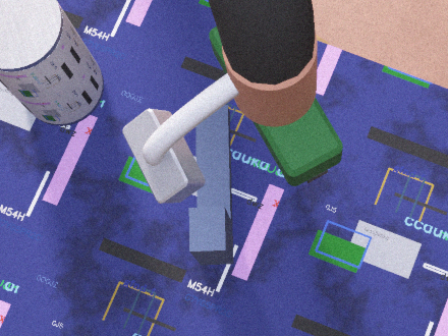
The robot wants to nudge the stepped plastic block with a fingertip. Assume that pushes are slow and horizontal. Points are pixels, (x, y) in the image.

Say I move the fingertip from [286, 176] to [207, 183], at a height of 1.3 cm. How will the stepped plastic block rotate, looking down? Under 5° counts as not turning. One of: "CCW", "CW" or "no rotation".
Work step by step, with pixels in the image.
In the image, it goes mostly left.
The center of mass is at [213, 204].
The push's line passes above the center of mass.
Pushing left, above the center of mass, turns it counterclockwise.
Answer: CCW
